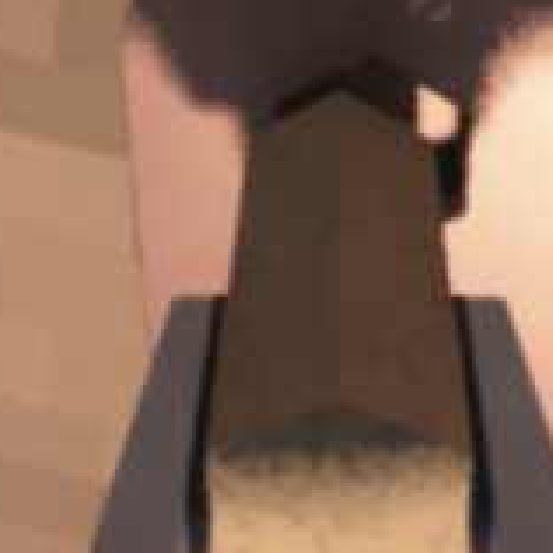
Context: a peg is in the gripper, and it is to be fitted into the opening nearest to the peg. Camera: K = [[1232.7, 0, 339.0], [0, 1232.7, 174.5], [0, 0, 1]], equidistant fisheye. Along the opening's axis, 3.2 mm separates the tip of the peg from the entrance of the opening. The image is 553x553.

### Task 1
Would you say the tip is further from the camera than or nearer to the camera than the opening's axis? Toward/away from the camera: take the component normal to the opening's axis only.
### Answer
Further
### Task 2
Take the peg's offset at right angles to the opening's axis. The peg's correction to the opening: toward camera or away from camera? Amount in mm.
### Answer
Toward camera, 2.7 mm.
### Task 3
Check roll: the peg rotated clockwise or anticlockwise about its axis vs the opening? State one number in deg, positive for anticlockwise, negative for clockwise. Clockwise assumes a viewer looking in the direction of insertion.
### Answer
0
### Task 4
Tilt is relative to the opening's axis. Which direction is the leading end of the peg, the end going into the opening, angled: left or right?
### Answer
left
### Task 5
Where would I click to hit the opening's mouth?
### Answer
[371, 158]
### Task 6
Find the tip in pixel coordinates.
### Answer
[339, 183]
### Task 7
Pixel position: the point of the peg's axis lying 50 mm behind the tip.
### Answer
[339, 497]
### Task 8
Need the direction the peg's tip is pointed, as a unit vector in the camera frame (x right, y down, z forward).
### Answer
[0.00, -0.50, 0.86]
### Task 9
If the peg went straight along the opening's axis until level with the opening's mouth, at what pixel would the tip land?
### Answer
[343, 170]
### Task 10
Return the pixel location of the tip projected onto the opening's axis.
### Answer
[368, 171]
